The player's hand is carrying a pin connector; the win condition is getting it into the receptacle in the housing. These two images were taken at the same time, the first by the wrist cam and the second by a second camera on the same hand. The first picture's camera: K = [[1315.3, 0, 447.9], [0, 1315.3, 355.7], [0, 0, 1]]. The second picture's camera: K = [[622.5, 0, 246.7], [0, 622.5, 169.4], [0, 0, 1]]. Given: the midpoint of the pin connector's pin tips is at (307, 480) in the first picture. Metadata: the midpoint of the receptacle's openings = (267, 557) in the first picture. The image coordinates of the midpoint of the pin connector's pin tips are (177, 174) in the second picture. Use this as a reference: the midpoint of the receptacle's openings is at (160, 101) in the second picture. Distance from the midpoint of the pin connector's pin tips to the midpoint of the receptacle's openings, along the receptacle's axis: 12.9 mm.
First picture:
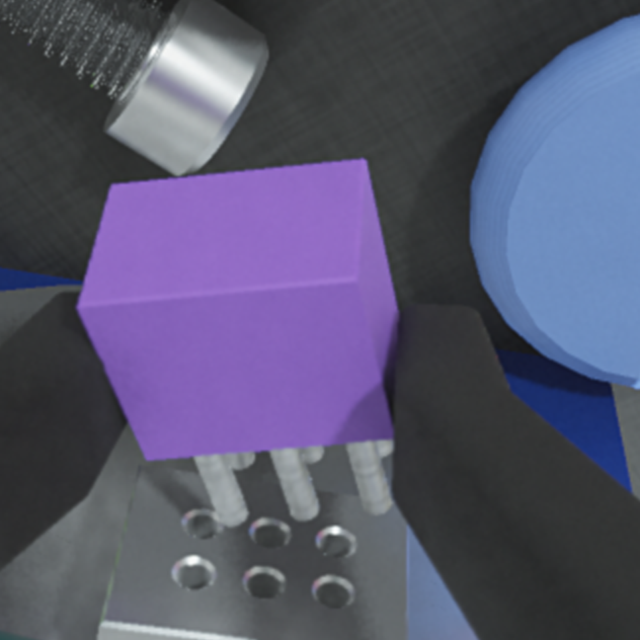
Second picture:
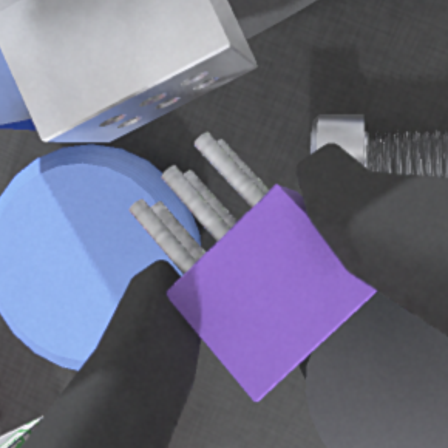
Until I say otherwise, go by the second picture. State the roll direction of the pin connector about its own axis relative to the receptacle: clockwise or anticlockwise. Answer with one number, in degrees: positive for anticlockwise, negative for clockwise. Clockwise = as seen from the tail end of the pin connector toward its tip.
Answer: -1

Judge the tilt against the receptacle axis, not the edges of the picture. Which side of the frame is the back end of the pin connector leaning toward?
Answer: Right

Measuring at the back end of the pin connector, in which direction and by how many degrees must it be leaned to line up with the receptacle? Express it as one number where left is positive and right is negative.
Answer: +16°

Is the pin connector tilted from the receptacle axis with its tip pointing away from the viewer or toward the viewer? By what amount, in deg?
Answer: Away, 14°

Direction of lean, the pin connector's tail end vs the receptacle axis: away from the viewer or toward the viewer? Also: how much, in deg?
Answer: Toward, 14°

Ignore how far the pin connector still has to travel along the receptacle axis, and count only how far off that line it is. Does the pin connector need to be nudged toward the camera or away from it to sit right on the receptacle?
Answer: Toward it

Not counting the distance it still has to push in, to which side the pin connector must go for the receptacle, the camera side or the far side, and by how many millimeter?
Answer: To the camera side, 0.8 mm.

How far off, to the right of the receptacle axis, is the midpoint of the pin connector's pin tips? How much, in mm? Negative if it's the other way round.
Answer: -2.6

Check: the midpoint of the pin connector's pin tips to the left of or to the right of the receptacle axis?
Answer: Left
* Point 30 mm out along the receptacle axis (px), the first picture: (306, 356)
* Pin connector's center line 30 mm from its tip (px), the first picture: (244, 285)
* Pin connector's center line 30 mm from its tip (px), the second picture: (293, 304)
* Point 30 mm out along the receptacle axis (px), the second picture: (232, 257)
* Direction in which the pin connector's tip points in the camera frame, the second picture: [-0.66, -0.71, 0.25]
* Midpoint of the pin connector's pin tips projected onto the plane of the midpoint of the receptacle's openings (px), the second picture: (147, 108)
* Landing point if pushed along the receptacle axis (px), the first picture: (290, 560)
